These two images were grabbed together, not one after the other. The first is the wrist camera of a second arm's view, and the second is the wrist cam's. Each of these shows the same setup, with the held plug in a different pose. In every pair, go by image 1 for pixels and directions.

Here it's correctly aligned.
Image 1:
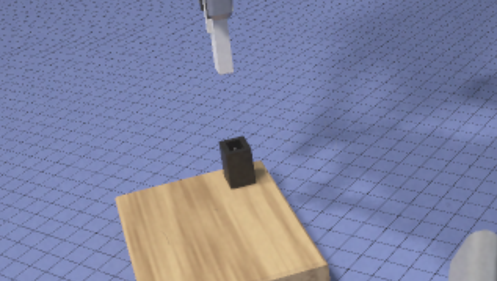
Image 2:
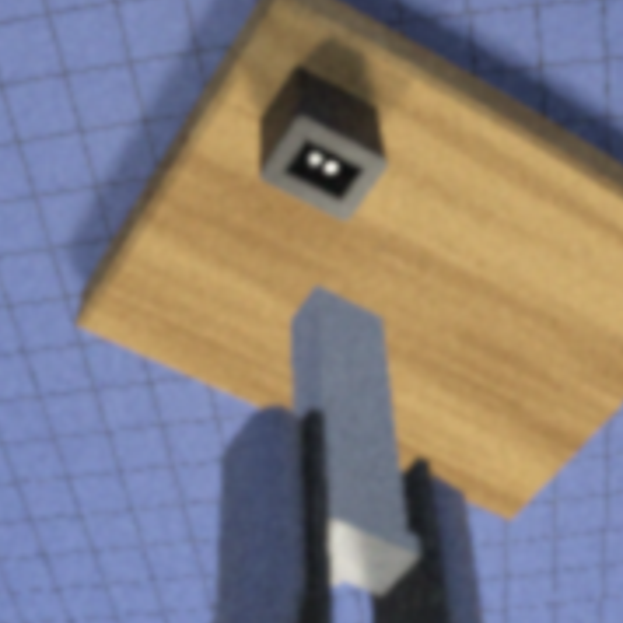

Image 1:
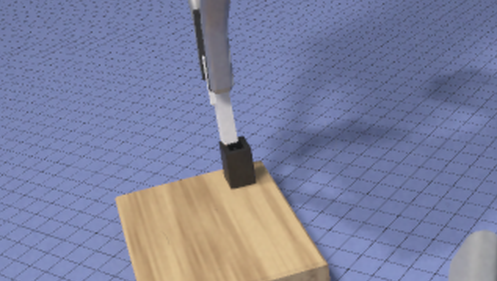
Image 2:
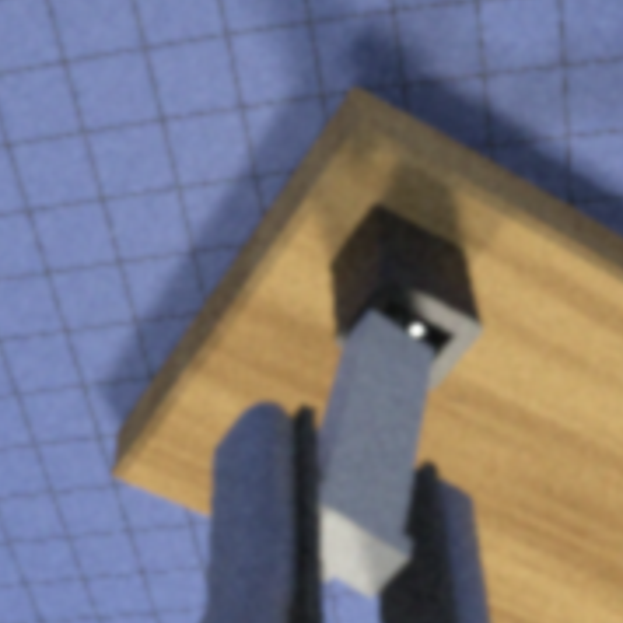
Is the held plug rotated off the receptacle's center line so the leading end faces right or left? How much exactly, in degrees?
Right, 2.2 degrees

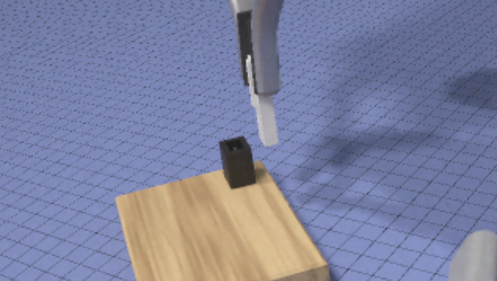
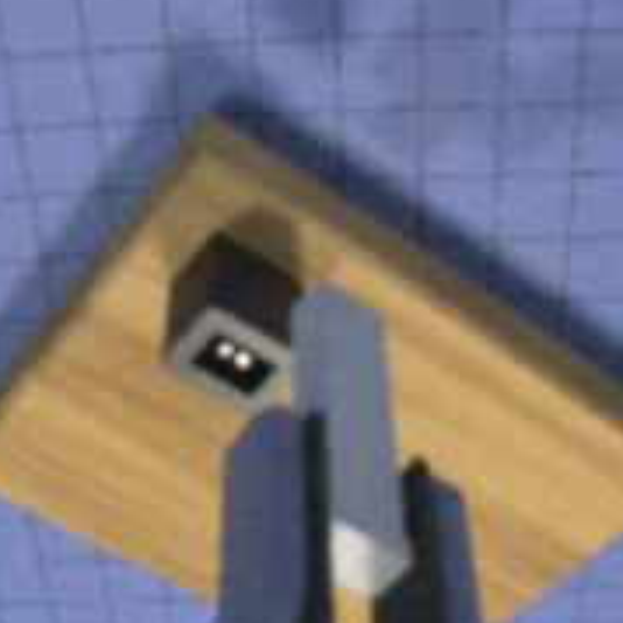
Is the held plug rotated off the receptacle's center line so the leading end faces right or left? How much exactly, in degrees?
Right, 0.9 degrees

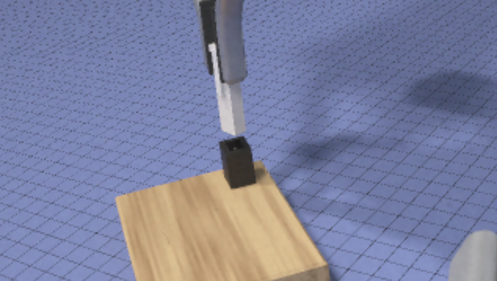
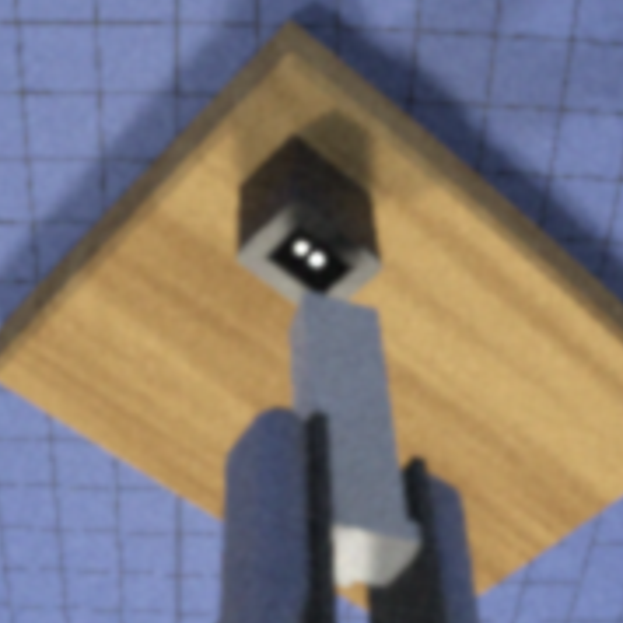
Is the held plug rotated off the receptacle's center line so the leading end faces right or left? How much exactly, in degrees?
Left, 0.7 degrees

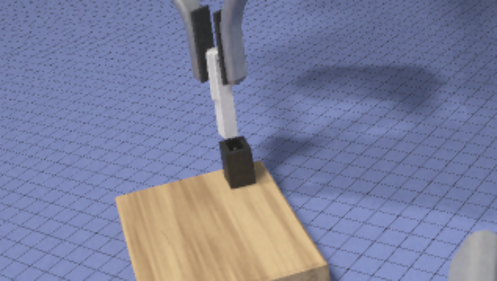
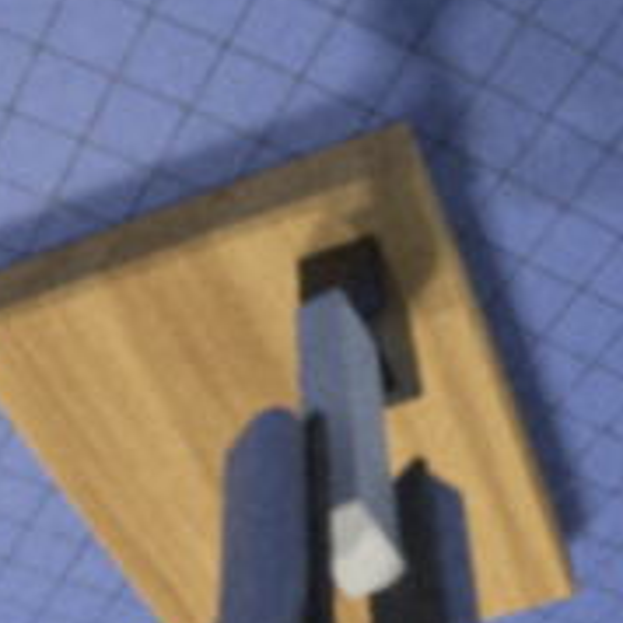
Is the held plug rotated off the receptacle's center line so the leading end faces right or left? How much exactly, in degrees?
Left, 0.5 degrees

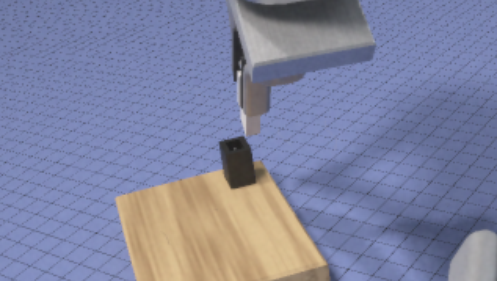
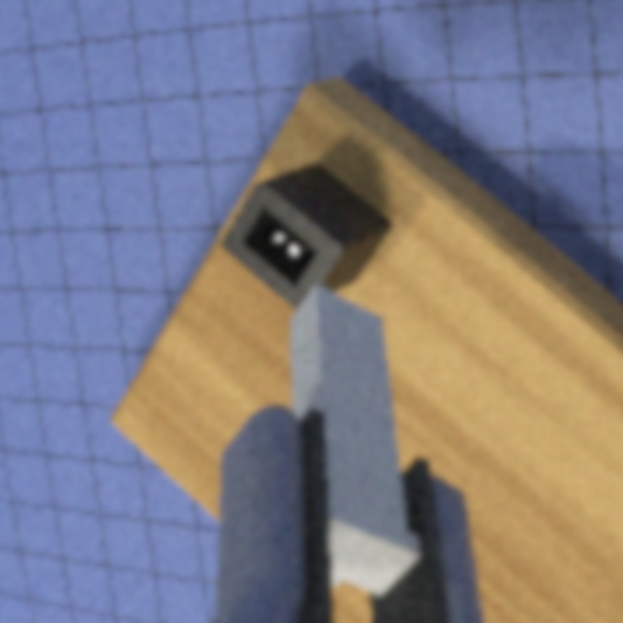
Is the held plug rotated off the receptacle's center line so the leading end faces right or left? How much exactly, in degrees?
Left, 4.0 degrees
